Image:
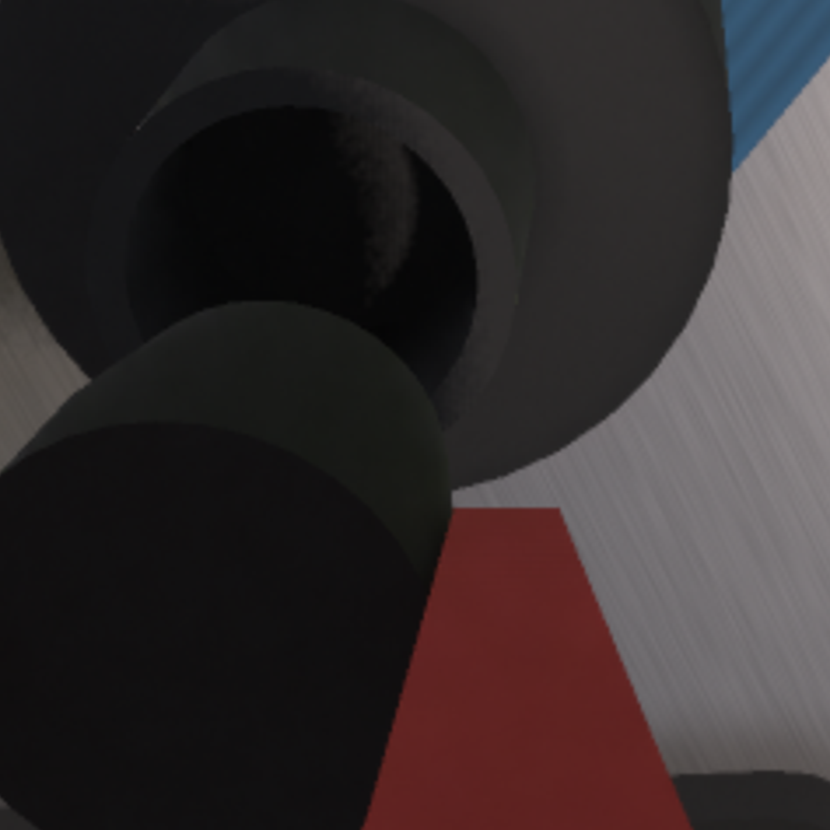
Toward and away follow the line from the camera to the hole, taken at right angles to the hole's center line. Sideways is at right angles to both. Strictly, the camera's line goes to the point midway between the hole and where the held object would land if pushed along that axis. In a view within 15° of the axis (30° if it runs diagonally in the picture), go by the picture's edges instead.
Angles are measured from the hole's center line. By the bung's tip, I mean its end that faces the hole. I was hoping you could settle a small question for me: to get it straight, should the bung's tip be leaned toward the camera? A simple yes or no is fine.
No
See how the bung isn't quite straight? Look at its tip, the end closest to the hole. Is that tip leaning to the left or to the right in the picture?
Right
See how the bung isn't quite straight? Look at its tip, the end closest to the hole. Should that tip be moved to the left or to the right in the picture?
Left
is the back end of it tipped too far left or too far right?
left
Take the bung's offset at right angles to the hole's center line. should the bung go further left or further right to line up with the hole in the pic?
further left
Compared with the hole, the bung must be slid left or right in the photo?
Left
